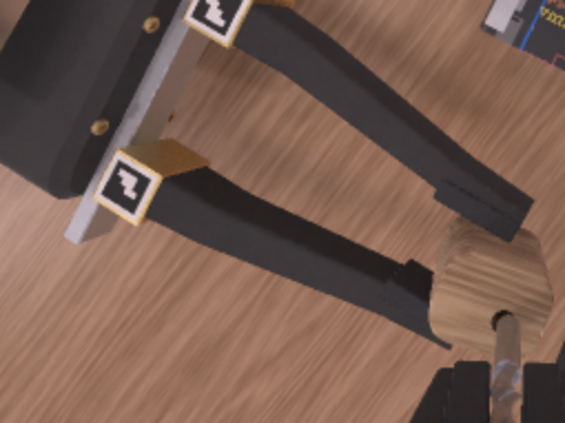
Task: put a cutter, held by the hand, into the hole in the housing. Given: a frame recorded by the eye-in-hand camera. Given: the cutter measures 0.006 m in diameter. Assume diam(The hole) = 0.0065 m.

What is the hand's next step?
Swing the cutter's back end 2° to the right and 10° away from the viewer, pivoting on its leading end. Move the cutter 1.2 mm to the left. Then slide it straight in.

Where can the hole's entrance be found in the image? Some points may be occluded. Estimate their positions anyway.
(503, 322)

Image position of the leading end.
(508, 326)

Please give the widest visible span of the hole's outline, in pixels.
25 px

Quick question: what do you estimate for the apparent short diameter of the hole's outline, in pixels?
24 px

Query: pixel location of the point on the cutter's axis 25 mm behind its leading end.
(507, 358)

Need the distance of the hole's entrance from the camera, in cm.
20.8 cm

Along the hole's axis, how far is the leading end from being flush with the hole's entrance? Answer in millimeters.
2.4 mm

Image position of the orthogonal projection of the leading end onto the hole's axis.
(503, 326)

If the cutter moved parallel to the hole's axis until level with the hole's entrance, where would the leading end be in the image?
(508, 322)
